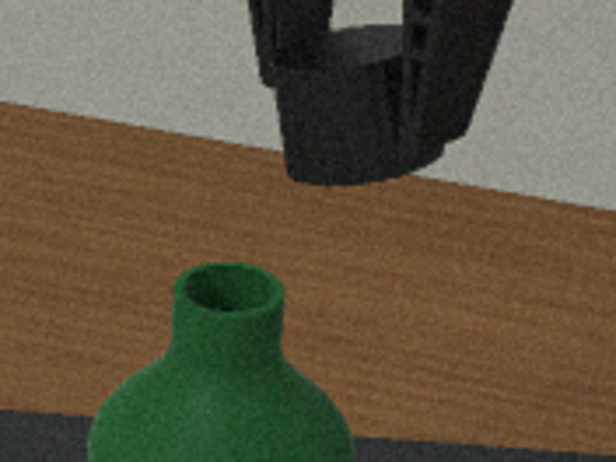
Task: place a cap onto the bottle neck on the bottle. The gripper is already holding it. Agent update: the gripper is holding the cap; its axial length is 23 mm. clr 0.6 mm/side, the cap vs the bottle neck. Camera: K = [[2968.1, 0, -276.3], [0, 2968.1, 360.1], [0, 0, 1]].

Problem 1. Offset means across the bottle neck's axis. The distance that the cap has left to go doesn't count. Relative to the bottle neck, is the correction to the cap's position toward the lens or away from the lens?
Away from the lens
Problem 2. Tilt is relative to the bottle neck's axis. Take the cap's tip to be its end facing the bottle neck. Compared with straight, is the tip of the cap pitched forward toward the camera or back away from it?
The tip is pitched forward toward the camera.
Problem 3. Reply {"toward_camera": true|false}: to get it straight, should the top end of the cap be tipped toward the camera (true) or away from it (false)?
{"toward_camera": true}
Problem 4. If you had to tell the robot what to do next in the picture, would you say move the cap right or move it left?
I'd say move it left.
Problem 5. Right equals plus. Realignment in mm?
-24 mm
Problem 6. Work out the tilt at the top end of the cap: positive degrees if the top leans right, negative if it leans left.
-12°
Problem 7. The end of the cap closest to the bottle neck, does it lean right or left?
It leans right.
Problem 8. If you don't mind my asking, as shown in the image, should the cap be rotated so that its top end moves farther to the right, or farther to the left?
Its top end should move 12° farther to the right.
